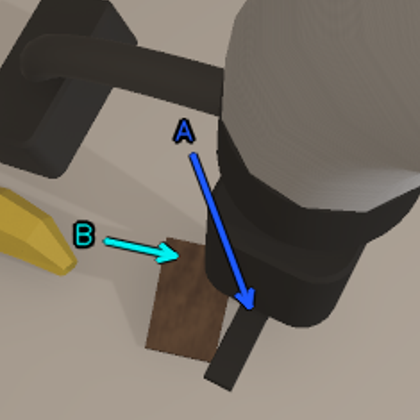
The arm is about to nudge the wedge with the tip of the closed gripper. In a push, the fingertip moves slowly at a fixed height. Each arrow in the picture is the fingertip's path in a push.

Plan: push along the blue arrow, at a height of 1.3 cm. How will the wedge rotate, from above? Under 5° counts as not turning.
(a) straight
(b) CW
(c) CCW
b
